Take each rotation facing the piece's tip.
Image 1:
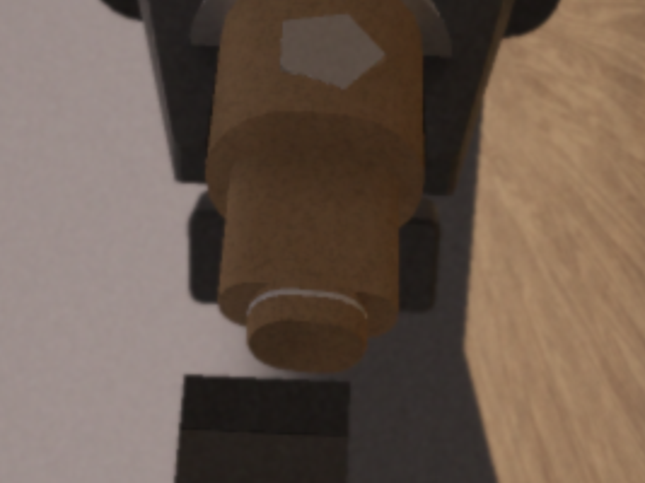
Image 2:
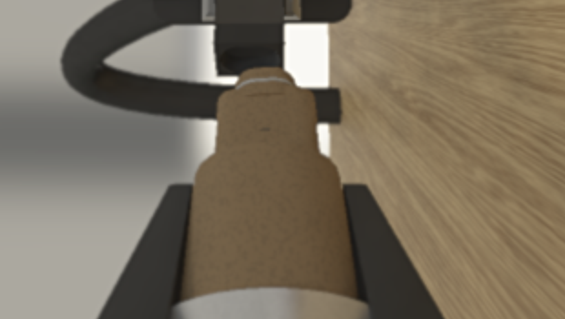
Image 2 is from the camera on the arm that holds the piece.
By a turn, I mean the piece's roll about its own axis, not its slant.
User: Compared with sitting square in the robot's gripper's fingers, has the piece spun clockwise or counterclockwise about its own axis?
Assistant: clockwise

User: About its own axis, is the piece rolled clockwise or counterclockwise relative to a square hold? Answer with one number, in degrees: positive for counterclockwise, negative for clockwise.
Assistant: -4
